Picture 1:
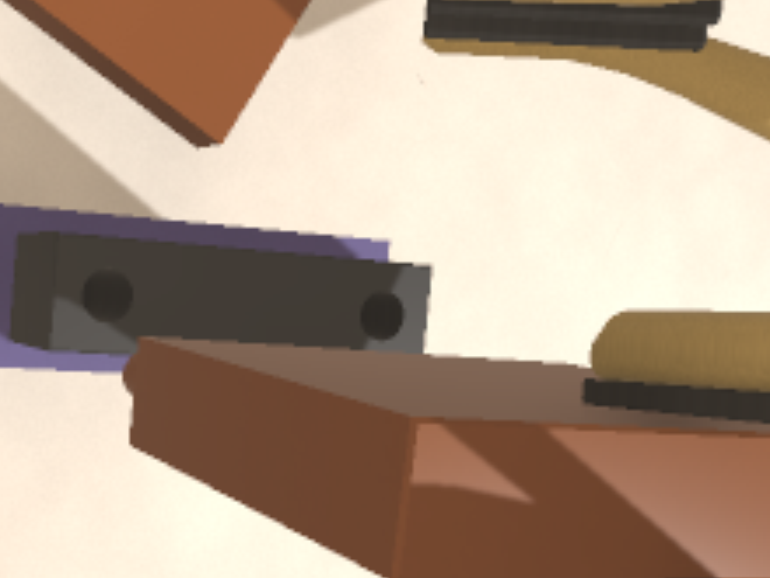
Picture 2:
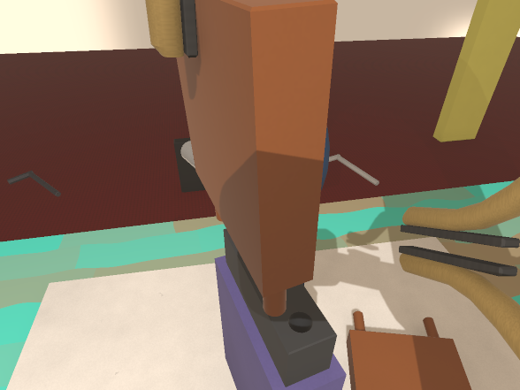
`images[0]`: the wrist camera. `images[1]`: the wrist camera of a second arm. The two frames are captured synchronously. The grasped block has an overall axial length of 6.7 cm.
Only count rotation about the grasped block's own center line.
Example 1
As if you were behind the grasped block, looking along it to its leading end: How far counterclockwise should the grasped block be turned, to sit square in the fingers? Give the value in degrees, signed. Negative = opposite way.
0

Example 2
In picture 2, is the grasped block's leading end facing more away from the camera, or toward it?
away
